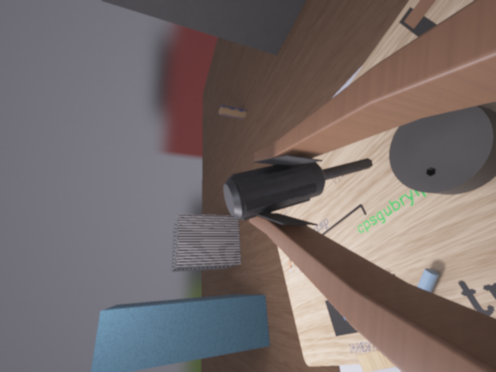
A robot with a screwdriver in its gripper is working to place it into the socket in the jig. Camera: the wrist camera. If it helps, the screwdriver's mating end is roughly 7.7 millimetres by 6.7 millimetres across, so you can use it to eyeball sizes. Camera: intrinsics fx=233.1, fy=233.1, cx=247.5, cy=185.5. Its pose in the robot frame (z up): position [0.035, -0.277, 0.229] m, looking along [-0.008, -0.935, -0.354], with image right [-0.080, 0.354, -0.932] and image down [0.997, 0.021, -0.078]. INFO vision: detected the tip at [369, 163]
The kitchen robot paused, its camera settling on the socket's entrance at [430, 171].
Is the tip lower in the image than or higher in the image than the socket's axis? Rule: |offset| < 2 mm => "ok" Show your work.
Tip at [369, 163], socket at [430, 171]
Gap along the axis ≈ 67.1 mm
Pushed straight in, it lands at [430, 172]
Its miss has a component of 0.8 px toward the bottom of the picture
Scale that way ≈ 1.26 px/mm
Offset = 0.8 / 1.26 = 0.6 mm
Answer: ok
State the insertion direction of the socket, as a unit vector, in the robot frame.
[0.00, 0.00, -1.00]
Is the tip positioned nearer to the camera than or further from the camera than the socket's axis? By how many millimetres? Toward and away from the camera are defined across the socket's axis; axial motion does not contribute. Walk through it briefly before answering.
Tip at [369, 163], socket at [430, 171]
Gap along the axis ≈ 67.1 mm
Pushed straight in, it lands at [430, 172]
Its miss has a component of 0.1 px further from the camera
Scale that way ≈ 1.31 px/mm
Offset = 0.1 / 1.31 = 0.1 mm
Answer: Further, 0.1 mm
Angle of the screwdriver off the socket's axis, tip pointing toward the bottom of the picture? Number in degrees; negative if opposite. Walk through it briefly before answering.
Tip at [369, 163]
50 mm back along its center line: [310, 178]
If it were straight, that would be at [310, 154]
The difference has a component of 23.7 px toward the bottom of the picture
At about 1.57 px/mm, that's 23.7 / 1.57 = 15.1 mm
Its tail end leans asin(15.1 / 50) = 18° that way, so its tip points toward the top of the picture
Answer: -18
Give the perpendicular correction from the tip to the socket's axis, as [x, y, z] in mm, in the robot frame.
[-0.6, 0.2, 0.0]
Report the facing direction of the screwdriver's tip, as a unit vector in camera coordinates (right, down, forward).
[0.92, -0.23, 0.32]
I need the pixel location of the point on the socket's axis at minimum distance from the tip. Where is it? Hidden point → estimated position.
[369, 162]
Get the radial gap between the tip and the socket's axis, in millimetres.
0.6 mm
